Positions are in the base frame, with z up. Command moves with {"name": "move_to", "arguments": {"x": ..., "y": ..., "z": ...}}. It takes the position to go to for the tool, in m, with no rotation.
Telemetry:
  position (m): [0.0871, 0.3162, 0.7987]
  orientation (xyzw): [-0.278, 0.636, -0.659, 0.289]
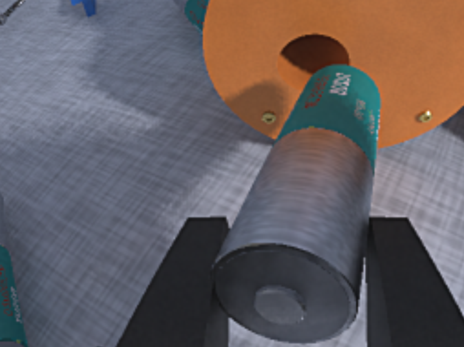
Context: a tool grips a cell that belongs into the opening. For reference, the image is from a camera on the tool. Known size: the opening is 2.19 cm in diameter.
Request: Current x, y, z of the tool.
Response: [0.0871, 0.3162, 0.7987]
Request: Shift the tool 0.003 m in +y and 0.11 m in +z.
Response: {"name": "move_to", "arguments": {"x": 0.0871, "y": 0.3192, "z": 0.9087}}
